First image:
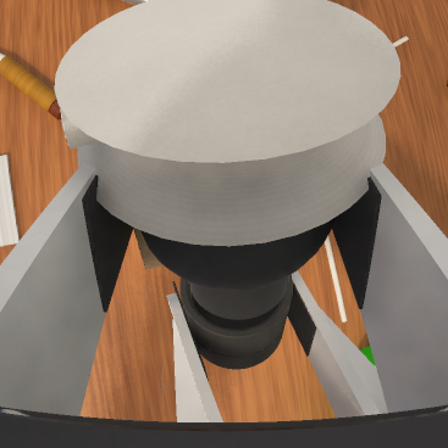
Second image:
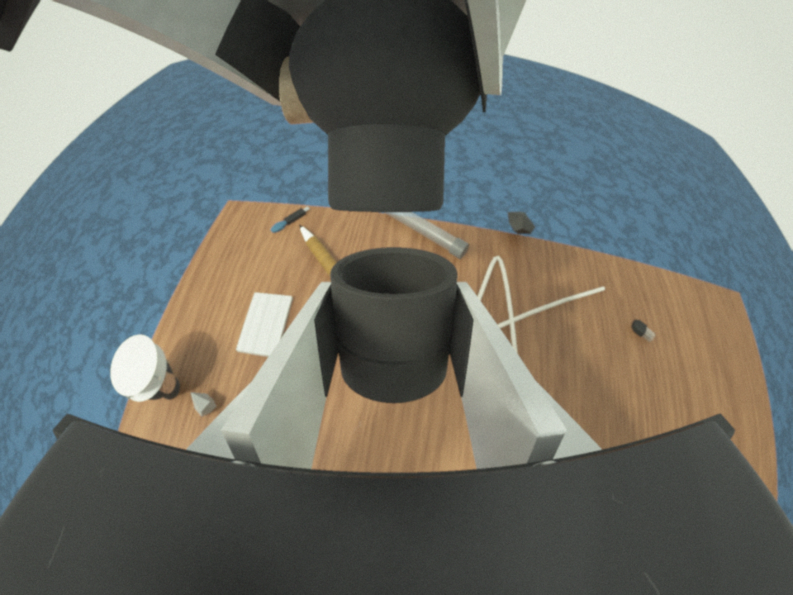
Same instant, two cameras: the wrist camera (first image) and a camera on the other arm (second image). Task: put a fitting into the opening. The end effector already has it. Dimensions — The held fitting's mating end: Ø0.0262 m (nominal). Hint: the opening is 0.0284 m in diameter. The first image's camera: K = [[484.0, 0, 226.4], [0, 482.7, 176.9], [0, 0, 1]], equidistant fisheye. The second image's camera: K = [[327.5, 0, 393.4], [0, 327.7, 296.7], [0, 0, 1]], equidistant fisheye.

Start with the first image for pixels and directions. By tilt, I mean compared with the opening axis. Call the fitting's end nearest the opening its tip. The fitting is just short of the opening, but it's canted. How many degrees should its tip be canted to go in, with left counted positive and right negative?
+2°
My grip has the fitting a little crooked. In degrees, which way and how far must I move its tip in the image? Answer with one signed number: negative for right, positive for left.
2°
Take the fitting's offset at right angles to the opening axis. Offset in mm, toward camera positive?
7.2 mm
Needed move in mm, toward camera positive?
-7.2 mm
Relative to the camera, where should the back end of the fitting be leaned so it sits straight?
Toward the camera
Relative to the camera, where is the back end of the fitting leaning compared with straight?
Away from the camera
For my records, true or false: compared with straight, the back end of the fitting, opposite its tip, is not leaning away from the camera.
False
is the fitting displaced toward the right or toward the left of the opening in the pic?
toward the right
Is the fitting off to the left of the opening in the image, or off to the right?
It's off to the right.
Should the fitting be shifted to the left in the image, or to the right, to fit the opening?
It should be shifted to the left.
